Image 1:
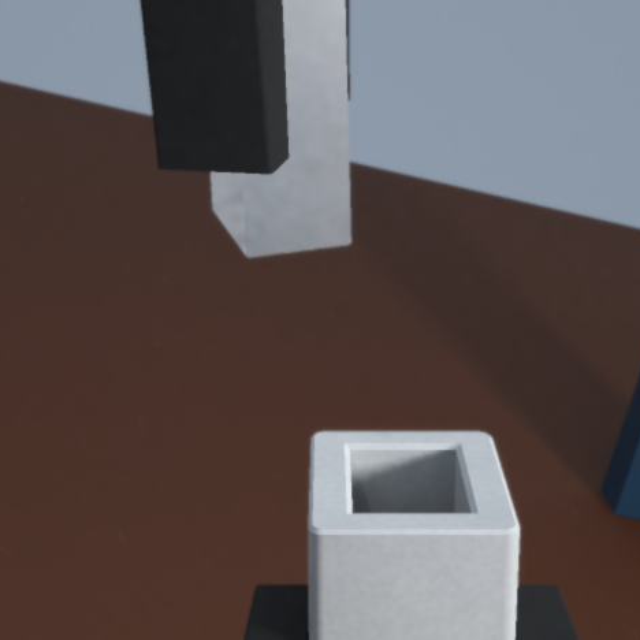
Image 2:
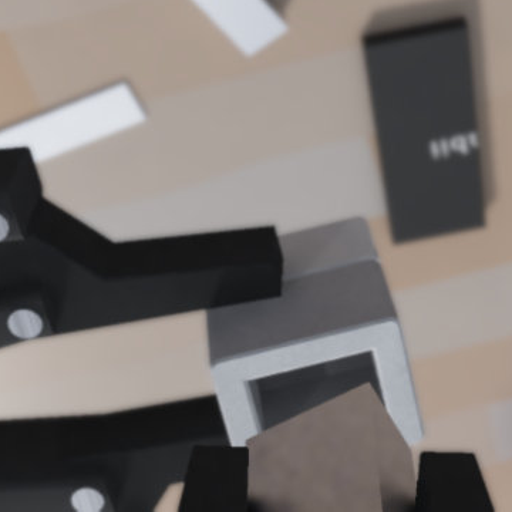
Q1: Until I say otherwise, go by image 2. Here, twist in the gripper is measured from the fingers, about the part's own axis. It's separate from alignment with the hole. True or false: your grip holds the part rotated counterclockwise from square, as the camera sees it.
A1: True
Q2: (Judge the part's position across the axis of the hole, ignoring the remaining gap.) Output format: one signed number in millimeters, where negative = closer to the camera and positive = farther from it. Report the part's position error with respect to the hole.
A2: -13.0
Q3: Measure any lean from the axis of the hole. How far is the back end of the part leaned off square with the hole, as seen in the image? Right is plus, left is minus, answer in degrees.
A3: -5°
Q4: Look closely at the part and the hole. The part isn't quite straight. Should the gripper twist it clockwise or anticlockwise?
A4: clockwise
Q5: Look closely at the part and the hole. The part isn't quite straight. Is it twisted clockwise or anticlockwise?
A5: anticlockwise
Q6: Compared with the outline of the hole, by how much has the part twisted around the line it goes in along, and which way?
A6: Anticlockwise, 16°.
